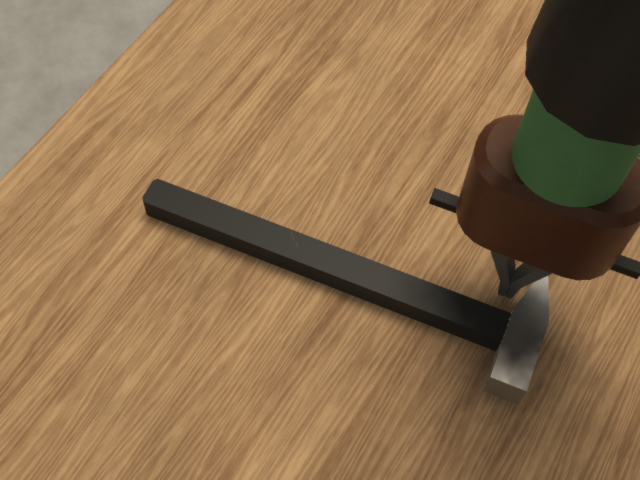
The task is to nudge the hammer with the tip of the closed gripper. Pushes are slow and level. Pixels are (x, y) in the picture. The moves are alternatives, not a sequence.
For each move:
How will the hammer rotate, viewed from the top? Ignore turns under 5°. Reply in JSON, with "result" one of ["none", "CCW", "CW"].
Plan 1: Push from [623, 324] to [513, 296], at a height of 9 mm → {"result": "CCW"}
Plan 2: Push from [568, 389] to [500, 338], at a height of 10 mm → {"result": "none"}
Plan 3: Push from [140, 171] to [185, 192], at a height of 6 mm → {"result": "none"}
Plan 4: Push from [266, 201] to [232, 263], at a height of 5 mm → {"result": "CCW"}
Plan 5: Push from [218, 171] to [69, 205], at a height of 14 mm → {"result": "none"}
